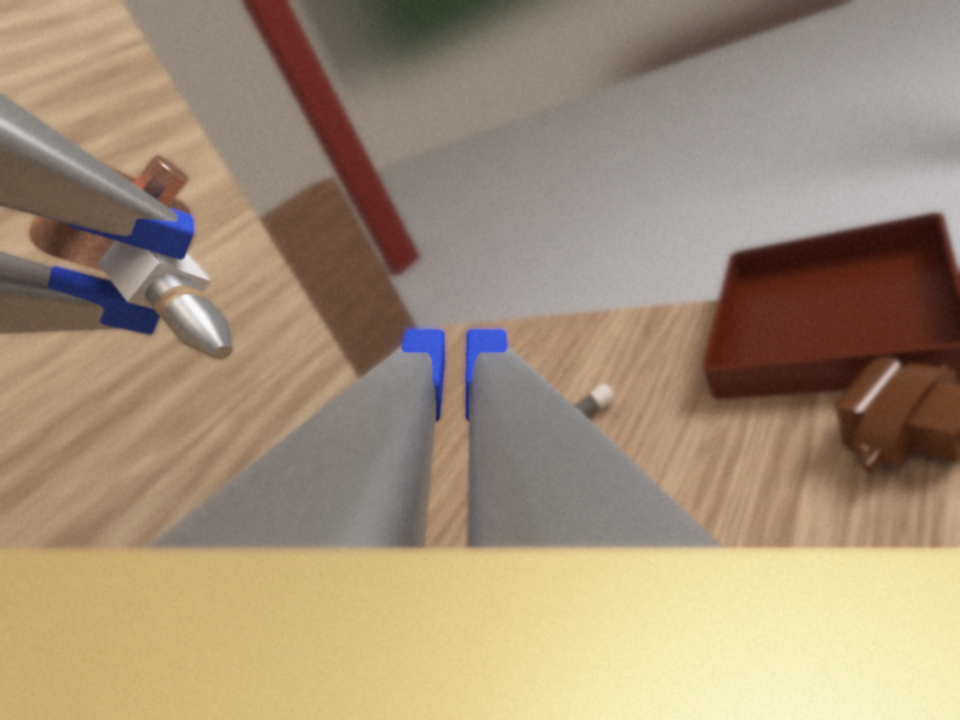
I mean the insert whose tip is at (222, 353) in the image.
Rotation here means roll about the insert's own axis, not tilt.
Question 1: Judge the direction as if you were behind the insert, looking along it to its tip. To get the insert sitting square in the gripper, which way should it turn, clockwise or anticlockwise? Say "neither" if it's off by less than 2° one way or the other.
Clockwise
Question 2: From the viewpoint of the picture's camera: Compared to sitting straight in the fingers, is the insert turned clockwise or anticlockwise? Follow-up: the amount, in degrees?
Clockwise, 19°
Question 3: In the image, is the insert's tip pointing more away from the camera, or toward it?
Toward
